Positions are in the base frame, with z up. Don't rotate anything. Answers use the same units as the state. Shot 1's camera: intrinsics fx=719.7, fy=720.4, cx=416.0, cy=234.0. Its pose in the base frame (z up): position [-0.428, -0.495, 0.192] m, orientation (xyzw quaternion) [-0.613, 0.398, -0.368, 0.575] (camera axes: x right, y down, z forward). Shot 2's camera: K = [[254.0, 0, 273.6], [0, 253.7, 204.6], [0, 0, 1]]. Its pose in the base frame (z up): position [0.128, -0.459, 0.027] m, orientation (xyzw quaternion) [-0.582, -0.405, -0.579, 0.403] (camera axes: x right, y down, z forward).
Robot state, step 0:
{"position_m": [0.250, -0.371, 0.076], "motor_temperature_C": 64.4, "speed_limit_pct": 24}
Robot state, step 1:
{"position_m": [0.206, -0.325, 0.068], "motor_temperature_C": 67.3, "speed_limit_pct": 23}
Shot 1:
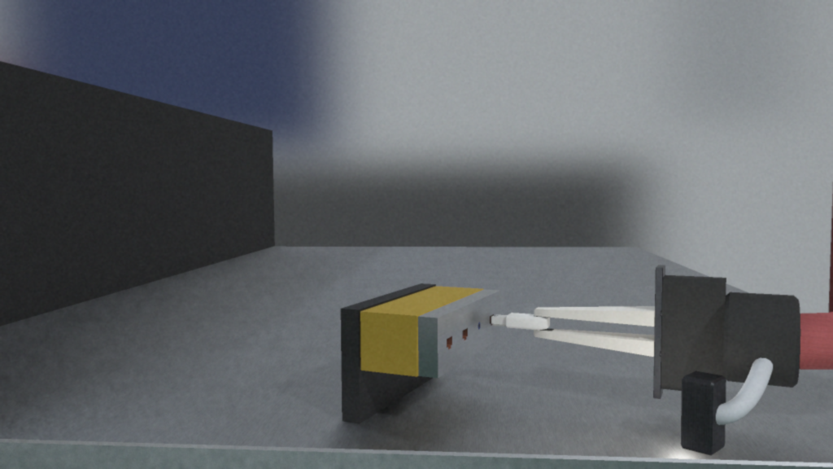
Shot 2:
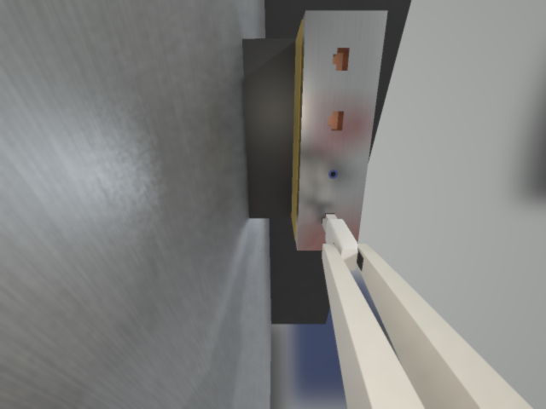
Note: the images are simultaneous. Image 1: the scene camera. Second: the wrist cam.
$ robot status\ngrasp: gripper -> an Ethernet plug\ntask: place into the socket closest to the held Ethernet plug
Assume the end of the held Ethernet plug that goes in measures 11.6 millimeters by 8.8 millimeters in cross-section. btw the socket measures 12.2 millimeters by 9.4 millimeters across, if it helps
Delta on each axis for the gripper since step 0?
[-0.044, 0.046, -0.008]
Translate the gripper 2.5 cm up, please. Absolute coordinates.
[0.206, -0.325, 0.093]
